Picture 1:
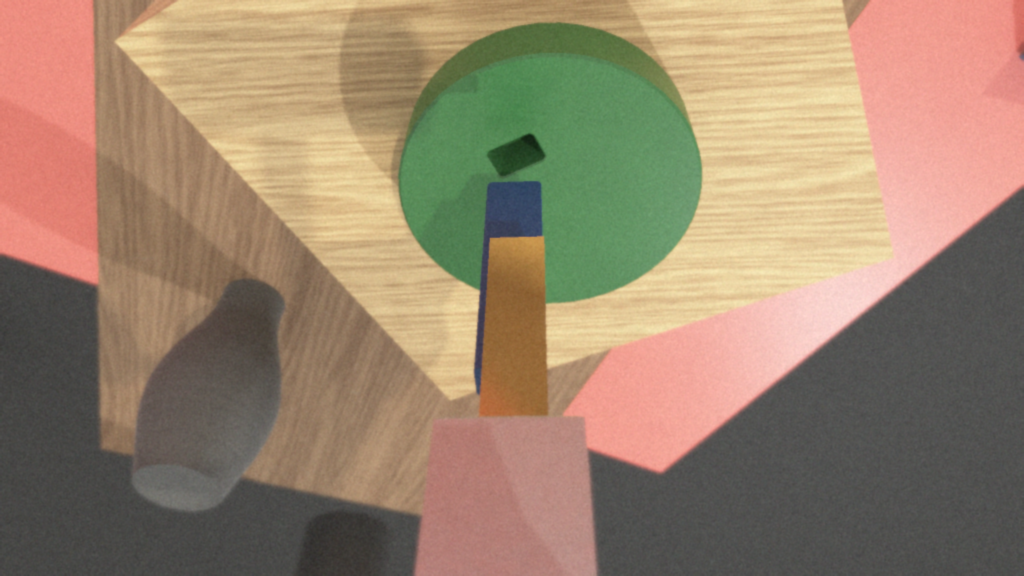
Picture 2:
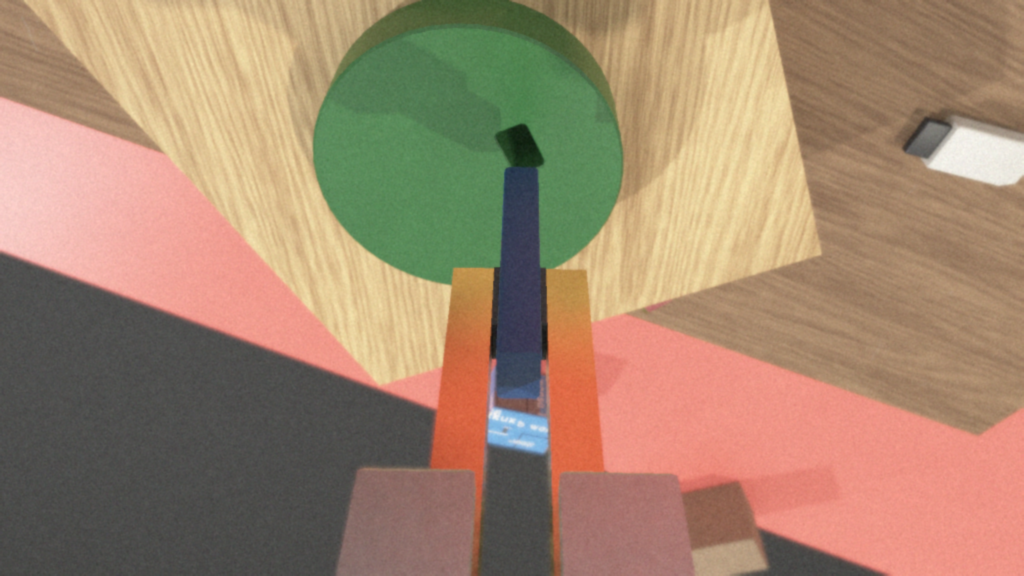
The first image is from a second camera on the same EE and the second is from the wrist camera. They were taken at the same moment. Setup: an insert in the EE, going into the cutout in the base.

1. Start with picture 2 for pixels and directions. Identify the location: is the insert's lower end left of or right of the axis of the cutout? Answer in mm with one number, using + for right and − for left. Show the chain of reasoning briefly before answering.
Tip at (521, 190), cutout at (520, 150)
Gap along the axis ≈ 19.5 mm
Pushed straight in, it lands at (521, 150)
Its miss has a component of 1.2 px right
Scale that way ≈ 3.5 px/mm
Offset = 1.2 / 3.5 = 0.3 mm
=> 0.3
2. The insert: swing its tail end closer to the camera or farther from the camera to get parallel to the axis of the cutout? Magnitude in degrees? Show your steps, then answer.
If it were straight, the insert would be seen about 35° from end-on
It's seen about 35° from end-on
Its tail end leans 35 - 35 = 0°
=> 0°
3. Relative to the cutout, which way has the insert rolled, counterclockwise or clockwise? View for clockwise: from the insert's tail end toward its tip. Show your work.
Across its tip, its midline runs from (504, 189) to (537, 190)
Matched to the cutout, that would run from (505, 195) to (536, 184)
So it's rolled about 25° clockwise
=> Clockwise
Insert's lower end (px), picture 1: (514, 195)
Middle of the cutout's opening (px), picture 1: (515, 156)
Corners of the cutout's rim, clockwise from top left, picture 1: (484, 153), (531, 132), (546, 158), (500, 178)
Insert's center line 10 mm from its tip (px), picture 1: (514, 218)
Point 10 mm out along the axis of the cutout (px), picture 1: (515, 176)
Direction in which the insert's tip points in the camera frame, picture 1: [0.02, -0.69, 0.73]
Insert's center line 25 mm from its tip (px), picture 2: (520, 251)
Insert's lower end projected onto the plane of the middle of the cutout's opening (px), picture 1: (515, 155)
